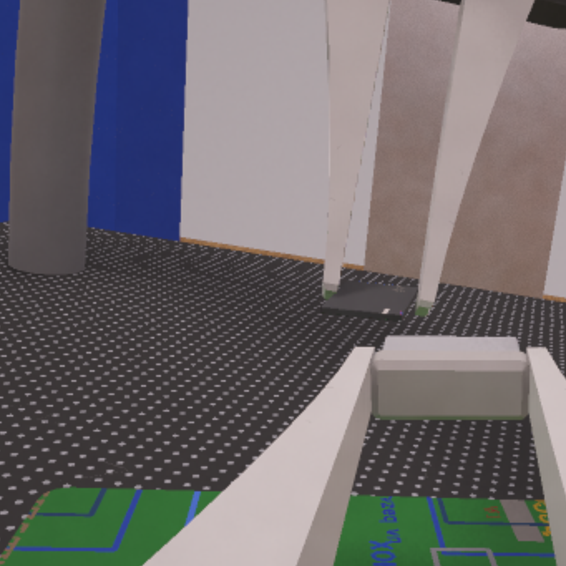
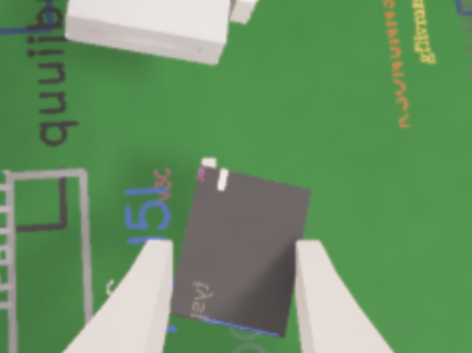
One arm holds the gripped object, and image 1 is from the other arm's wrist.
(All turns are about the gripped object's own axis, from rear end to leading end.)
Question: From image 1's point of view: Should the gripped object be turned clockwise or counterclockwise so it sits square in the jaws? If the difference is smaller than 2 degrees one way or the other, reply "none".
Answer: clockwise

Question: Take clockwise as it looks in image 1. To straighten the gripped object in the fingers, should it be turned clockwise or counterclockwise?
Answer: clockwise

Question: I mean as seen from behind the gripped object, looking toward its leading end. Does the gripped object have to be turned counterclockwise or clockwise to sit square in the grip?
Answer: counterclockwise
